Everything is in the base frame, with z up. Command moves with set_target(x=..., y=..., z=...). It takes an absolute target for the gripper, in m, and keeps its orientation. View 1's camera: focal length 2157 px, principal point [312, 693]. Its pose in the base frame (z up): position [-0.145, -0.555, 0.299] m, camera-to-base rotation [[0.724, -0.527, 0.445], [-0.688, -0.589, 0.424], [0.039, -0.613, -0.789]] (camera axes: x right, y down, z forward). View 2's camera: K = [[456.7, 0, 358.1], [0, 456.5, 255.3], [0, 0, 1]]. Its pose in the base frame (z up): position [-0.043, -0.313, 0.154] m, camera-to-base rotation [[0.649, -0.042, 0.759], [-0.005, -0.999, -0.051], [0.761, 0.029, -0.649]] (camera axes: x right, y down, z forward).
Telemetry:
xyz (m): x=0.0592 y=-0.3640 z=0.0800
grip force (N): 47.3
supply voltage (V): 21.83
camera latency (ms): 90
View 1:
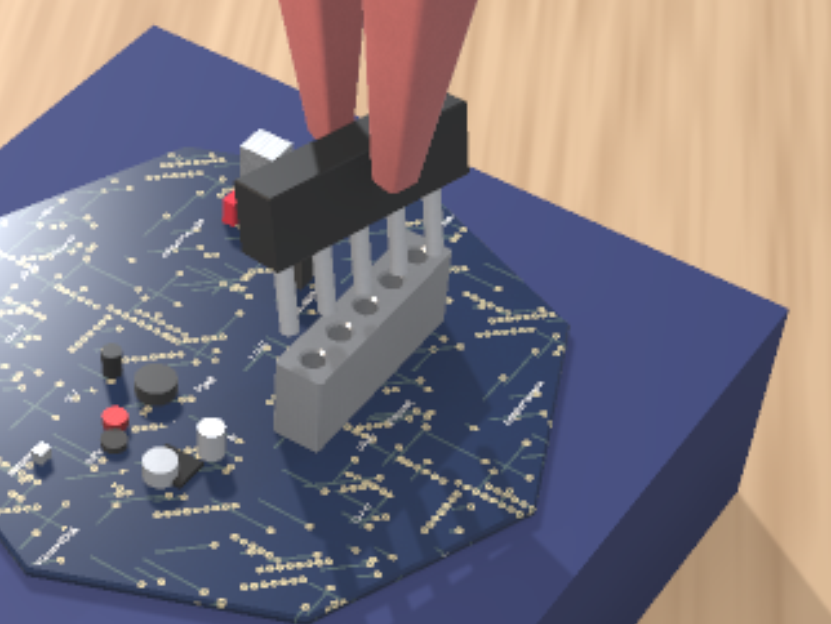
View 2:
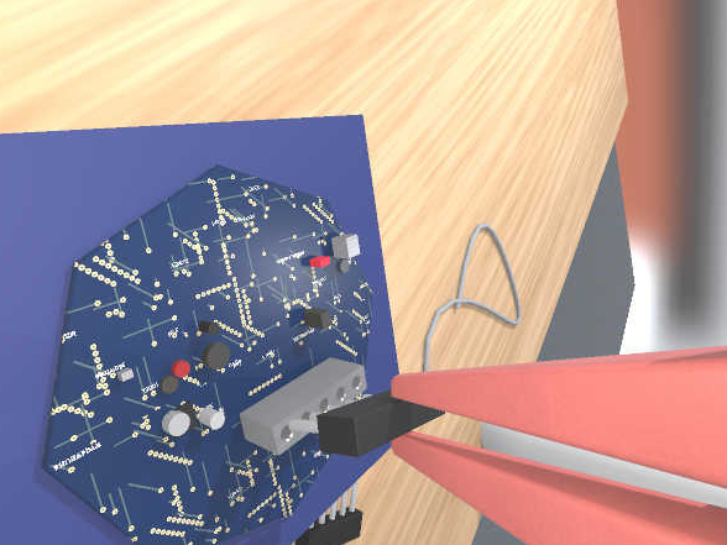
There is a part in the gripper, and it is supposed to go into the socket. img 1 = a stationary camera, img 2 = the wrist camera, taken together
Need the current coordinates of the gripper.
x=0.0592 y=-0.3640 z=0.0800

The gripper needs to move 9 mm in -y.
set_target(x=0.0592, y=-0.3730, z=0.0800)

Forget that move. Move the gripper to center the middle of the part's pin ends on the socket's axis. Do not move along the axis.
set_target(x=0.0603, y=-0.3638, z=0.0800)
